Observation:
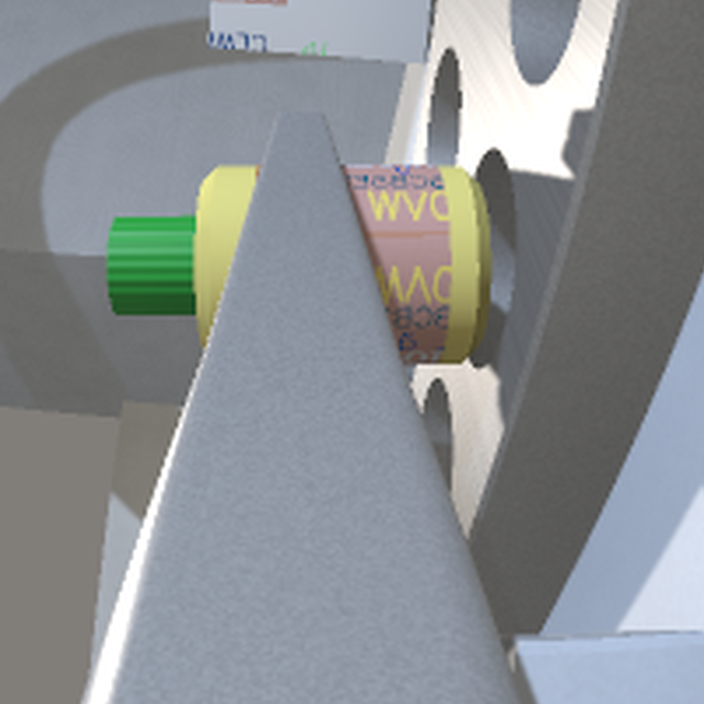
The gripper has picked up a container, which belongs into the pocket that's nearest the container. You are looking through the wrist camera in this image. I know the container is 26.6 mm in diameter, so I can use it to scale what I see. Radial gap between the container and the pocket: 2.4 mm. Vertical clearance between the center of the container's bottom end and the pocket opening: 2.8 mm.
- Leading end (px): (473, 264)
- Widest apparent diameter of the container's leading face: 167 px
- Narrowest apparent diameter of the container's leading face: 33 px
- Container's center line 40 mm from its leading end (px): (176, 265)
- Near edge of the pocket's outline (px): (515, 260)
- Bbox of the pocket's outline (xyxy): [458, 148, 516, 369]
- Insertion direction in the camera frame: [1.00, 0.07, 0.02]
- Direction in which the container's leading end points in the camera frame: [1.00, 0.00, -0.02]
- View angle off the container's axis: 79°
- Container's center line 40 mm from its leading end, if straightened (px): (175, 244)
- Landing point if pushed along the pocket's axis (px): (493, 266)

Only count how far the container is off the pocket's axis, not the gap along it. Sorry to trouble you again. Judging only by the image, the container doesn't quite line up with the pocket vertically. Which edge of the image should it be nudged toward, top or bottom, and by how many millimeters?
Top, 1.0 mm

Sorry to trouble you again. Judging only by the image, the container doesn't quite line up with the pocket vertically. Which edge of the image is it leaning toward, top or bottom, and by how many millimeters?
Bottom, 1.0 mm

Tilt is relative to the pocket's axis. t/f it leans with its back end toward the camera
false

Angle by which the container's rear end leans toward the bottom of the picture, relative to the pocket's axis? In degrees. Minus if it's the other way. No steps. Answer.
4

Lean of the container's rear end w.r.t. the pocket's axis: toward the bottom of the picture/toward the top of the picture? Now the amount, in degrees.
Down, 4°

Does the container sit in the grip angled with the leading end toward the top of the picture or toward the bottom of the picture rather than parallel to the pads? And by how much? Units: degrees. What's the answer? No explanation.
0°

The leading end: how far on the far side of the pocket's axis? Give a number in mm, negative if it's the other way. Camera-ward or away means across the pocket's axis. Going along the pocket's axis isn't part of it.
-5.2

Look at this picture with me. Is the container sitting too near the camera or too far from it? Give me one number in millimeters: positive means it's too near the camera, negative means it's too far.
+5.2 mm
